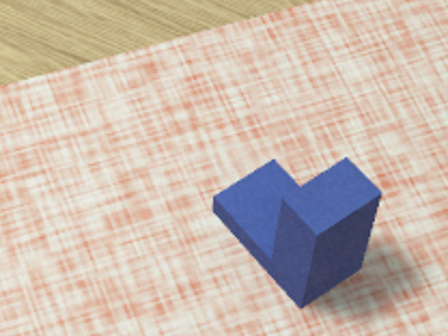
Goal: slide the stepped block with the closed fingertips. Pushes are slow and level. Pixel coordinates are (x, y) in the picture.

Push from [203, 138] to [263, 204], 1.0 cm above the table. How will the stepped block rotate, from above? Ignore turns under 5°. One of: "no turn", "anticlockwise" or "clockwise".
no turn
